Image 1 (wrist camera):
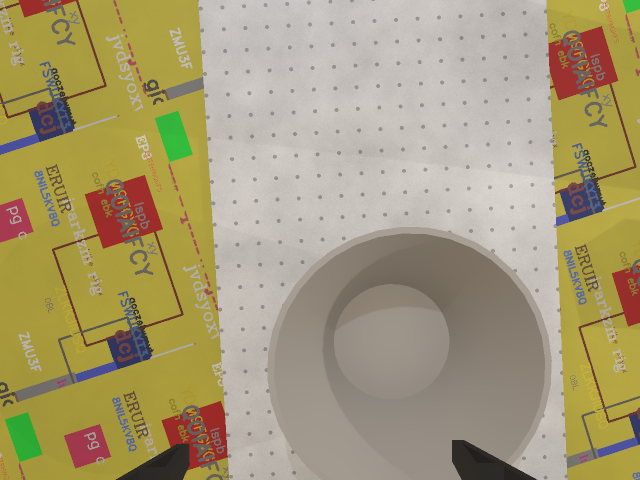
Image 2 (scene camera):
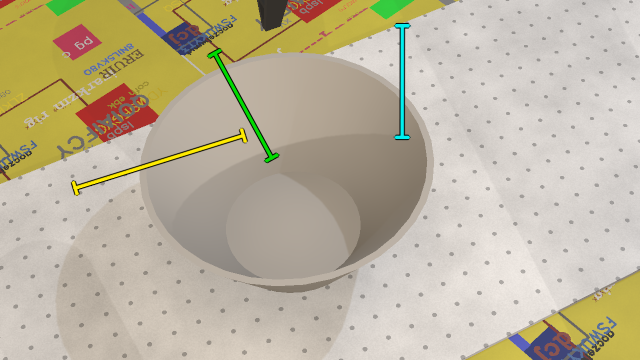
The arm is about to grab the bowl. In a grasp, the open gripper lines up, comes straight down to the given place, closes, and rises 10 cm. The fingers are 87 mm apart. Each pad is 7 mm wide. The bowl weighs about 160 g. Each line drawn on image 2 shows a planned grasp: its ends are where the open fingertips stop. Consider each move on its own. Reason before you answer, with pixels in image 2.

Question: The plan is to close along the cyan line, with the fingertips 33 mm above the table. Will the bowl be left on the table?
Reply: Open fingertips: (402, 137) and (402, 25)
Way in: a finger hits the bowl at (410, 107).
Answer: Yes.

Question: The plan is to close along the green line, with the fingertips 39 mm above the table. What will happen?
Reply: Open fingertips: (214, 53) and (271, 157)
Way in: clear.
The fingers overlap it by 25 mm from their tips.
Width at the pads: 17 mm
Once gripped, the pads press on it about 15° from head-on.
Weight: about 160 g
Center of mass: (290, 199), 67 mm horizontally from the middle of where it's gripped
That's more twist than the pads can resist.
Answer: It swings in the fingers, since they grip too far from its center of mass.
